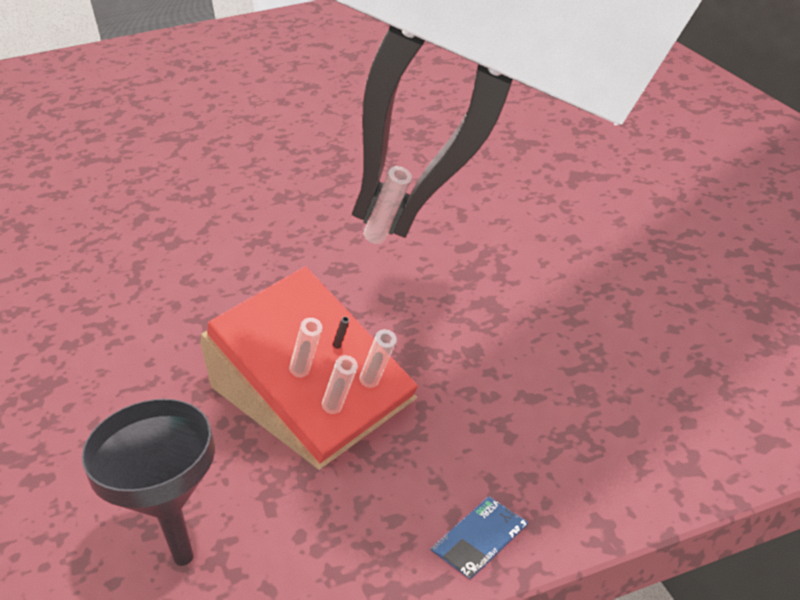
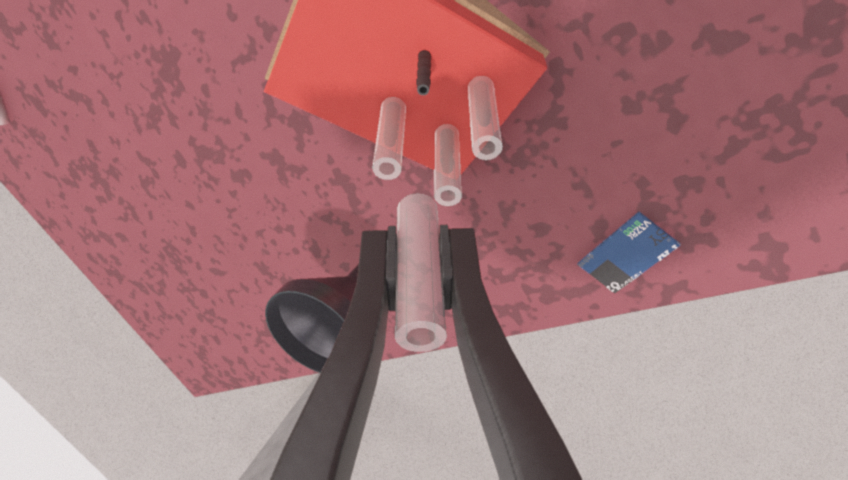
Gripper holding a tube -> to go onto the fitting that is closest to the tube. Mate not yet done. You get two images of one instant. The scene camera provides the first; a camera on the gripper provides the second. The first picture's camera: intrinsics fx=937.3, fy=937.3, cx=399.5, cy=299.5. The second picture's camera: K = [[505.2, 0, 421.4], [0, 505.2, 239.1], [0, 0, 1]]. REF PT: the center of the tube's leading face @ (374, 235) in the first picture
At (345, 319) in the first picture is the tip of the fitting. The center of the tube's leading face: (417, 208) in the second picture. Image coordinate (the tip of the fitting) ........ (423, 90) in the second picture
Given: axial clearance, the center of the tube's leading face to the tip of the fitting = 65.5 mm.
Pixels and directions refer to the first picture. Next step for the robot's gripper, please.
Swing the tube's tail end 3 degrees left and 4 degrees to the near side, pivoting on its leading end. Move the tube 0.004 m to the near side. Then push it straight on.
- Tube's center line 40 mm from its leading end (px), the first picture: (399, 176)
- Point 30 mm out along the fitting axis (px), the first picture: (356, 285)
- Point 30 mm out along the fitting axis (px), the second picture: (421, 140)
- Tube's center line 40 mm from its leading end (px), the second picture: (420, 333)
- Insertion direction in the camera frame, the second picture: [0.02, -0.73, 0.68]
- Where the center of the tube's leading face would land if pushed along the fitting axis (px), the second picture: (423, 80)
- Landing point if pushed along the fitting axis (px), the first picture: (348, 313)
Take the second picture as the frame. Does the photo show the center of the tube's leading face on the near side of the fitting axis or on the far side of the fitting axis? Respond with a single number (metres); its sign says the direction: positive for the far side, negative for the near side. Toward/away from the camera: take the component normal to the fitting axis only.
-0.004
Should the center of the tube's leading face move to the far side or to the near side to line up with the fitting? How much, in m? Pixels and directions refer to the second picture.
Far side, 0.004 m
